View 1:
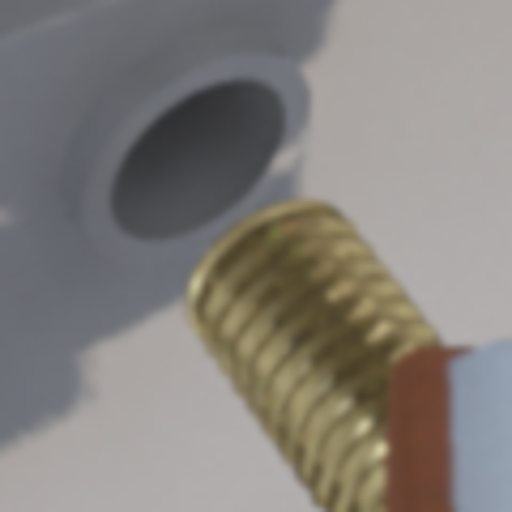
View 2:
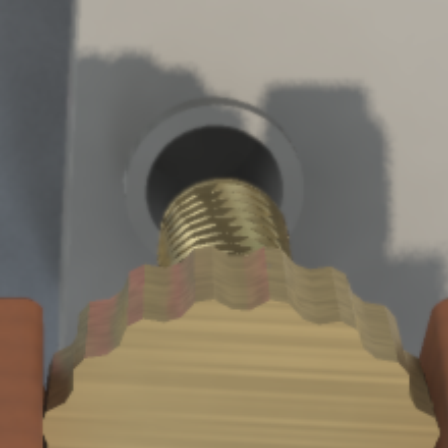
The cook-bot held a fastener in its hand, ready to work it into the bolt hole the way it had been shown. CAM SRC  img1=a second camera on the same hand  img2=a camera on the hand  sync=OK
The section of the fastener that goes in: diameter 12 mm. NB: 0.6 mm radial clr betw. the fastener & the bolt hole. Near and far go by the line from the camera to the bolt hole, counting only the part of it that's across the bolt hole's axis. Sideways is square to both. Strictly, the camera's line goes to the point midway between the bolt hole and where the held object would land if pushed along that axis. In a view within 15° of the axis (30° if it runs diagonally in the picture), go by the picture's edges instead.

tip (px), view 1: [266, 268]
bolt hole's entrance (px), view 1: [199, 161]
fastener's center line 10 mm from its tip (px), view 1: [347, 378]
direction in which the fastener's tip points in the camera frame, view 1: [-0.50, -0.64, 0.58]
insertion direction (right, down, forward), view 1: [-0.57, -0.65, 0.51]
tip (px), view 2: [222, 236]
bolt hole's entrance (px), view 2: [214, 191]
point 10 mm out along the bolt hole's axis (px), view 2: [222, 224]
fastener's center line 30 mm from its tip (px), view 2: [232, 395]
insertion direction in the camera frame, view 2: [0.00, -0.27, 0.96]
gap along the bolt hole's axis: 9.5 mm
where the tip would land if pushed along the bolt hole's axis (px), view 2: [214, 203]
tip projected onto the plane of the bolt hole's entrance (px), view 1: [182, 169]

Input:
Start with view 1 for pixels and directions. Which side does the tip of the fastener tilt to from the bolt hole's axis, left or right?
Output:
right

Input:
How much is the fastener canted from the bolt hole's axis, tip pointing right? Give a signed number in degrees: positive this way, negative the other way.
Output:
3

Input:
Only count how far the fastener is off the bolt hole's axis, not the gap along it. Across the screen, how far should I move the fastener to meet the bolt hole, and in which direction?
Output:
1.1 mm to the right

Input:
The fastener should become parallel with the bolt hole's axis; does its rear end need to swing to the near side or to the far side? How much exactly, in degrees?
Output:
far side, 5 deg

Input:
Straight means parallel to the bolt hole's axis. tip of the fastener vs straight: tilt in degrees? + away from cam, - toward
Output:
+5°
